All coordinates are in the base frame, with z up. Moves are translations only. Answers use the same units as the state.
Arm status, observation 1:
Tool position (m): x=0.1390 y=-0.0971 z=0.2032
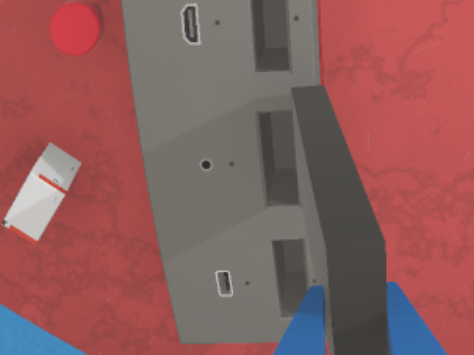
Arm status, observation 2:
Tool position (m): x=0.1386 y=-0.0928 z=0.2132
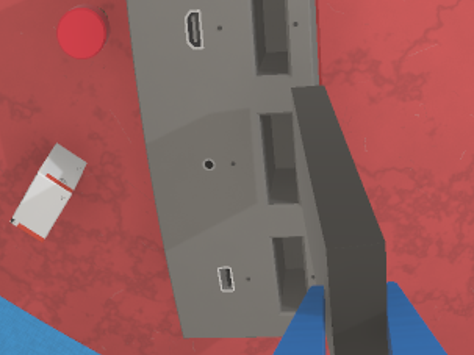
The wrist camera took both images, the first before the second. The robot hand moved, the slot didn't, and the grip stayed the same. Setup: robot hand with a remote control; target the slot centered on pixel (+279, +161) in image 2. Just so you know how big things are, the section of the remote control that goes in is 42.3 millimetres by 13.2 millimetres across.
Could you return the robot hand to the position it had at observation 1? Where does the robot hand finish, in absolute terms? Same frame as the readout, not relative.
x=0.1390 y=-0.0971 z=0.2032
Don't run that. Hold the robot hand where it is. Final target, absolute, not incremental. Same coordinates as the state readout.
x=0.1386 y=-0.0928 z=0.2132
